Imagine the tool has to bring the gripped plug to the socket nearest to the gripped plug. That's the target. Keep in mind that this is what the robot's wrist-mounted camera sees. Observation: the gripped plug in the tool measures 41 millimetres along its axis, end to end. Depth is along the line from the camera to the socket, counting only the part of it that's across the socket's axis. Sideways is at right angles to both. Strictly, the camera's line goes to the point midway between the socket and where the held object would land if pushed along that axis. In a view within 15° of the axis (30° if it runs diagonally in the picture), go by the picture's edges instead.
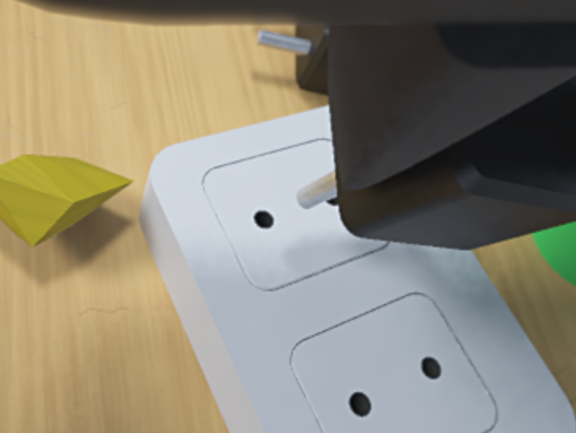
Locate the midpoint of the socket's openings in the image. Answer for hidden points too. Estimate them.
(299, 208)
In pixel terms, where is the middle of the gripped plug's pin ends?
(342, 205)
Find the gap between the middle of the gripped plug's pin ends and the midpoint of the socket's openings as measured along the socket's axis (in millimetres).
13.7 mm
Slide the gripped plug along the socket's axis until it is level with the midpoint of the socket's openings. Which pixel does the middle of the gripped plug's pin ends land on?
(315, 234)
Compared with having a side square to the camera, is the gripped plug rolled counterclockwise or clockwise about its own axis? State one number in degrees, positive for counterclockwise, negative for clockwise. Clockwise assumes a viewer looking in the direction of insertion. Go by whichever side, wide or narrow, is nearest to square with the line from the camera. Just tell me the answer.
-26
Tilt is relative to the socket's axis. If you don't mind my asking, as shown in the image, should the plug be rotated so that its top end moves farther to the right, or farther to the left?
Its top end should move 15° farther to the left.
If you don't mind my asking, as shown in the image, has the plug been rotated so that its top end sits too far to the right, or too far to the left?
Its top end sits 15° too far to the right.
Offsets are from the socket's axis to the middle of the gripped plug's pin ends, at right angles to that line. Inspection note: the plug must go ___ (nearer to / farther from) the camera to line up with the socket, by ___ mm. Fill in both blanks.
Farther from, 2.6 mm
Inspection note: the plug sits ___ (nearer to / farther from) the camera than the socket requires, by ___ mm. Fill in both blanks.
Nearer to, 2.6 mm
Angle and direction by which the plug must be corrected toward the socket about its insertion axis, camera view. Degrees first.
20° counterclockwise
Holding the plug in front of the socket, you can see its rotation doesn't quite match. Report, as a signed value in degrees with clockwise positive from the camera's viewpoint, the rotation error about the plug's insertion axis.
+20 degrees
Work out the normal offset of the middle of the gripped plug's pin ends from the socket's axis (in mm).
7.1 mm
